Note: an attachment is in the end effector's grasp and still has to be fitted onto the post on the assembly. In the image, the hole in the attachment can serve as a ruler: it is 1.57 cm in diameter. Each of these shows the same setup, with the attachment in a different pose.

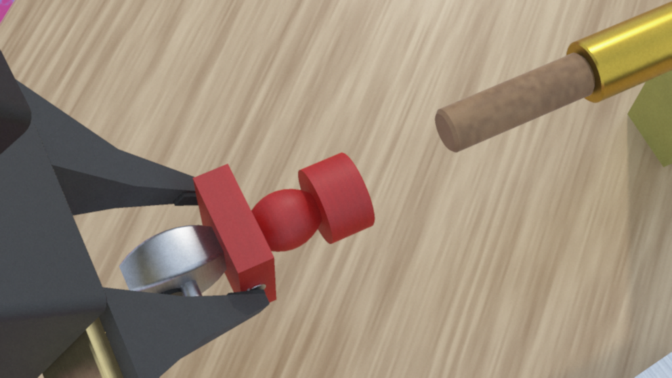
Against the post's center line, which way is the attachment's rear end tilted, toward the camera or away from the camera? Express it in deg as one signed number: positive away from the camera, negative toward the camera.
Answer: 0
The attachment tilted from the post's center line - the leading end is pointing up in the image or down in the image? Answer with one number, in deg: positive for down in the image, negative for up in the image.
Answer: 0

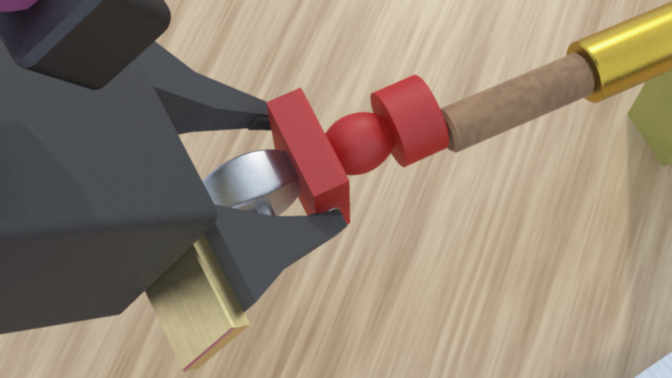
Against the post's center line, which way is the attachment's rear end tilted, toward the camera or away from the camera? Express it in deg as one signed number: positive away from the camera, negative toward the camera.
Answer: 4
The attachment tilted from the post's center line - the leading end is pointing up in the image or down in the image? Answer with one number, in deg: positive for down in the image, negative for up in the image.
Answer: -1

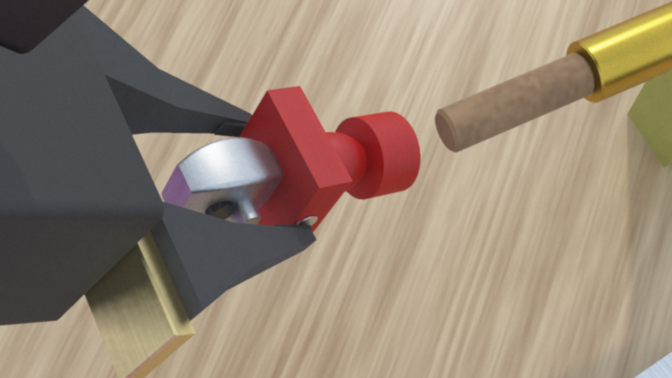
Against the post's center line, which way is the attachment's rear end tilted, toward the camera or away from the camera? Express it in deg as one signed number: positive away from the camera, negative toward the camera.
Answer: -24
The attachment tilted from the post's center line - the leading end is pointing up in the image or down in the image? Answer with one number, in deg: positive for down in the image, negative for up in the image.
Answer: 9

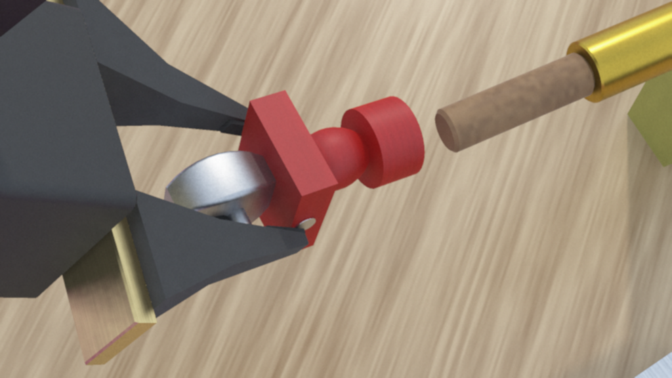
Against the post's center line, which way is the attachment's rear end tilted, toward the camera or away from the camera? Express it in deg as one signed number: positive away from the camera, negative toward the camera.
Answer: -11
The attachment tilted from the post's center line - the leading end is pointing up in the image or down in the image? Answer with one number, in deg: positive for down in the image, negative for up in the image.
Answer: 4

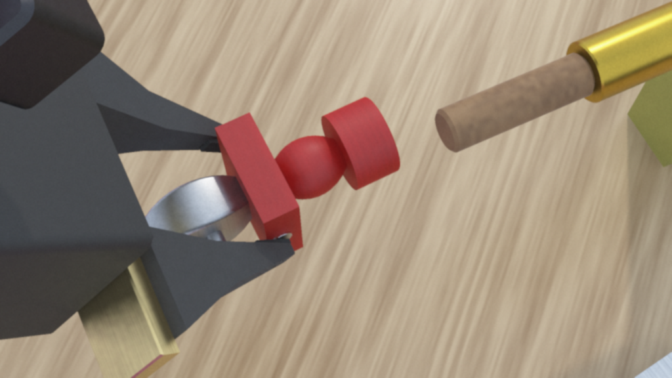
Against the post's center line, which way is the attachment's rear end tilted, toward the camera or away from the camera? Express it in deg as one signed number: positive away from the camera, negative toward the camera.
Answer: 3
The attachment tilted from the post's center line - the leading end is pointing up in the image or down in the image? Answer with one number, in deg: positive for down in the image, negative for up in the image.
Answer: -2

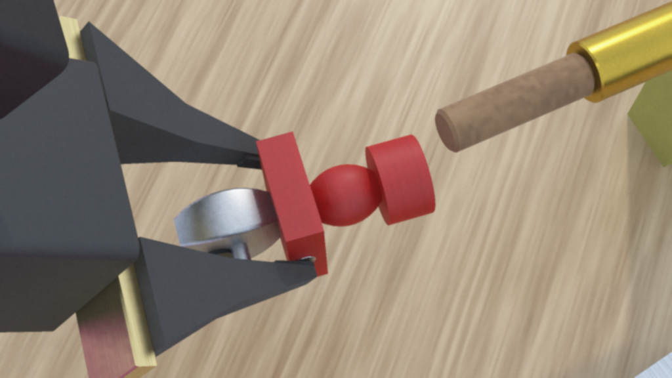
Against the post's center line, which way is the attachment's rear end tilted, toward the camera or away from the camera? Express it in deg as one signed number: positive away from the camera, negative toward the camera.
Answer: 7
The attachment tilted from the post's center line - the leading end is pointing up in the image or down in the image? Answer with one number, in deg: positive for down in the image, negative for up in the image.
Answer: 7

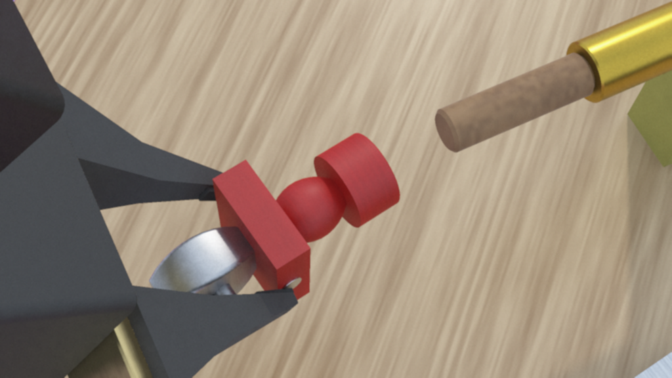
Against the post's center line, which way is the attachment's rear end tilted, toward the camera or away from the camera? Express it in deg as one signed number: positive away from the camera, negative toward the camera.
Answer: -3
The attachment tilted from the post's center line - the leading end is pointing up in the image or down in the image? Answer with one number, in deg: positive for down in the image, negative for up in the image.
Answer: -8
